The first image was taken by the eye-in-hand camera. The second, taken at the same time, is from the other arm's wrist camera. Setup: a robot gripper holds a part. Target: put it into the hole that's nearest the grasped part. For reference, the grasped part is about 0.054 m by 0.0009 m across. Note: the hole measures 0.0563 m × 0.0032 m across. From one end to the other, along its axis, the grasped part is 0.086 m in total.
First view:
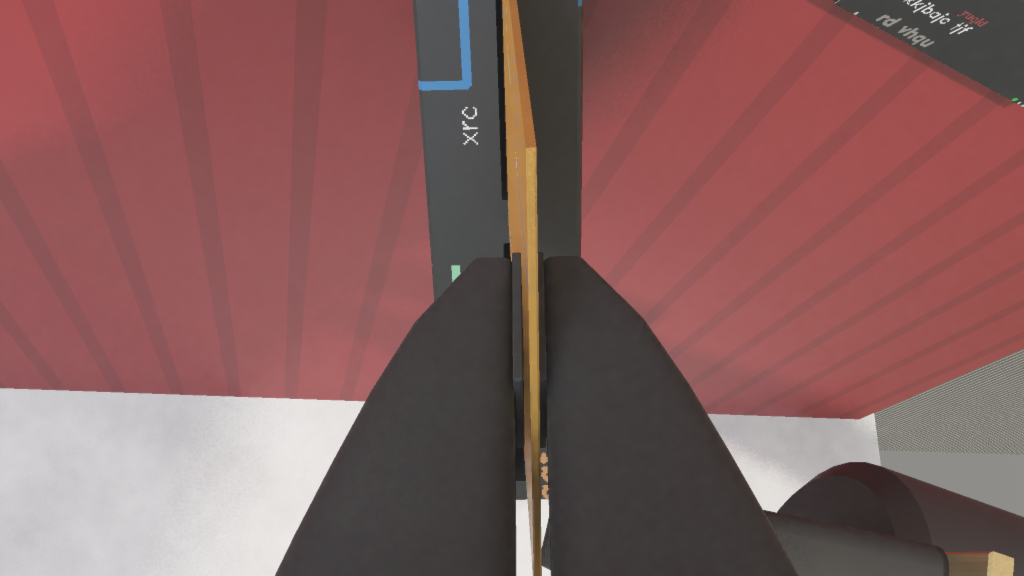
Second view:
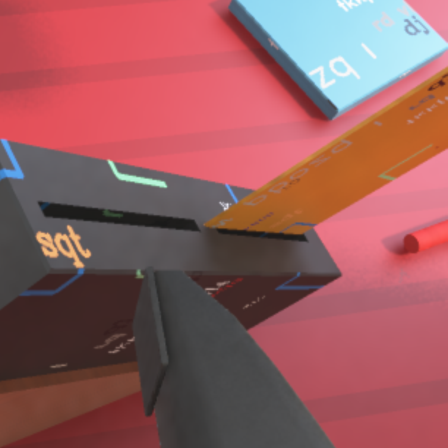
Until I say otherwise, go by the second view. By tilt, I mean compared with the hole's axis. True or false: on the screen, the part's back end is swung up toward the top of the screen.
False
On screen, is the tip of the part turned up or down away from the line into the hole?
up
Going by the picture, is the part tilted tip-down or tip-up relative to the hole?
tip-up
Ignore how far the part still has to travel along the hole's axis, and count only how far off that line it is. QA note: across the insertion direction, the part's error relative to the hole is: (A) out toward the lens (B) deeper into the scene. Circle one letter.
A
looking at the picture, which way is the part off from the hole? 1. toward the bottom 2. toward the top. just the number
2
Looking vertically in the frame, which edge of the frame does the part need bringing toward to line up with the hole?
The bottom edge
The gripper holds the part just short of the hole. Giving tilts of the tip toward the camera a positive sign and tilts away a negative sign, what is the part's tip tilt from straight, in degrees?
-2°
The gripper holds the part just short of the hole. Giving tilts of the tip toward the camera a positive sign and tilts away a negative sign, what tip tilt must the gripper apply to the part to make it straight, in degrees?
+2°
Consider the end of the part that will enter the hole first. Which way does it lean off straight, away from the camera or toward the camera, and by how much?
Away from the camera, 2°
